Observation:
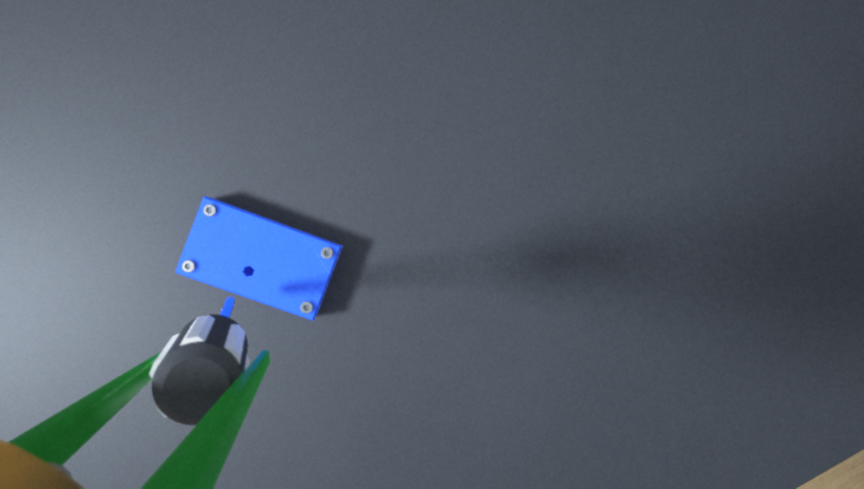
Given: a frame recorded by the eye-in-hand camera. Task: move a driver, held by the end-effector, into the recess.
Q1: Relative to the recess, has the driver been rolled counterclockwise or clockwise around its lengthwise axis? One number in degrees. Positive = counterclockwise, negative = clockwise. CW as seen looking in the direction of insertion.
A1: 21
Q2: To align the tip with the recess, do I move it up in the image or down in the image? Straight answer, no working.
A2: up
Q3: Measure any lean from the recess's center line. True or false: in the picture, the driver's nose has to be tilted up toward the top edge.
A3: False
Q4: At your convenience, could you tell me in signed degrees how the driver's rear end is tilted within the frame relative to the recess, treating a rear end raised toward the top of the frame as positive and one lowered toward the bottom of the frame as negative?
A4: -3°
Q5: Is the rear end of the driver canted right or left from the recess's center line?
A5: right
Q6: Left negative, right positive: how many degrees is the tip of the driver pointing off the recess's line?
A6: -10°
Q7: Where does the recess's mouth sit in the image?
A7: (248, 271)
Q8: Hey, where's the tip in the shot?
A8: (230, 301)
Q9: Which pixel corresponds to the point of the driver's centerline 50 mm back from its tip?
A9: (221, 324)
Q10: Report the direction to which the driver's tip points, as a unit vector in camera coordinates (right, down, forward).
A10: [-0.29, -0.09, 0.95]
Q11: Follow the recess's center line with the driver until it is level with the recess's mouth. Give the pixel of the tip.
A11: (241, 295)
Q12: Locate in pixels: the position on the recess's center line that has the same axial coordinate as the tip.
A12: (238, 274)
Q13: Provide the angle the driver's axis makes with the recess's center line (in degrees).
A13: 11 deg
